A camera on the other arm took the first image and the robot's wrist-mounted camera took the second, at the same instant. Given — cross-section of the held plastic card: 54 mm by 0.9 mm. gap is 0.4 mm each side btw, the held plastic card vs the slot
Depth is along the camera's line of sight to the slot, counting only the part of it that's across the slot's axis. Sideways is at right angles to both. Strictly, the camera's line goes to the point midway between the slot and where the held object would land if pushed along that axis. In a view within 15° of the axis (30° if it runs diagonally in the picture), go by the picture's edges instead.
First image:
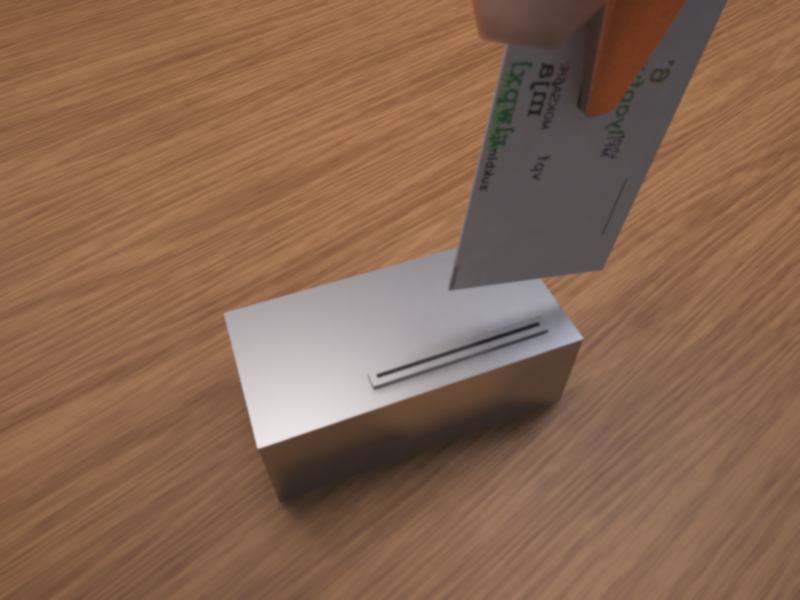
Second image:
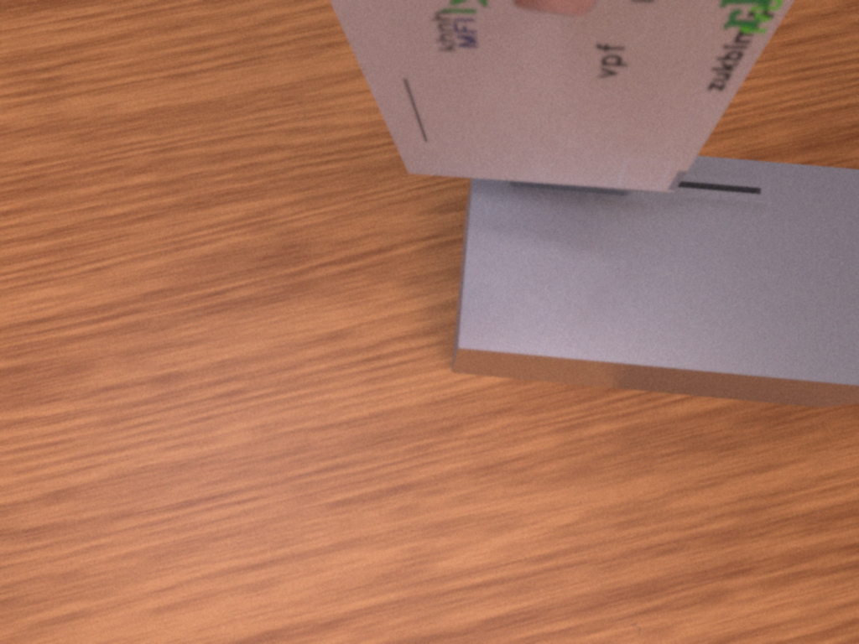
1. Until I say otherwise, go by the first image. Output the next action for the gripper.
Tilt the held plastic card's back end 6° left and 8° toward the camera, pivoting on its bottom. Turn it 3° counterclockwise, as seen from its back end. Move the held plastic card 16 mm left and 22 mm toward the camera. Then push it straight in.
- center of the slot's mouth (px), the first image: (460, 349)
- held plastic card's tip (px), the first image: (528, 279)
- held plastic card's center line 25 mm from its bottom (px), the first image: (551, 213)
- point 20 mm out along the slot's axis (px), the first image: (465, 307)
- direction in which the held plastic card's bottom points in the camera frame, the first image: [-0.12, 0.72, 0.68]
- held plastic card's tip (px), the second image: (535, 180)
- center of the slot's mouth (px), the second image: (640, 180)
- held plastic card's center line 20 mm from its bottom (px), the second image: (538, 132)
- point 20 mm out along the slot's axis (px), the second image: (677, 133)
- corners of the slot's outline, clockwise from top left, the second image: (525, 167), (757, 187), (757, 194), (524, 173)
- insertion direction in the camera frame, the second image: [0.00, 0.23, 0.97]
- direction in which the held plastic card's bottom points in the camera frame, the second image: [0.16, 0.18, 0.97]
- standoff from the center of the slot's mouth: 12 mm
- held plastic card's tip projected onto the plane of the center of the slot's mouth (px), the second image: (526, 206)
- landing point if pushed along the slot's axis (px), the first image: (522, 305)
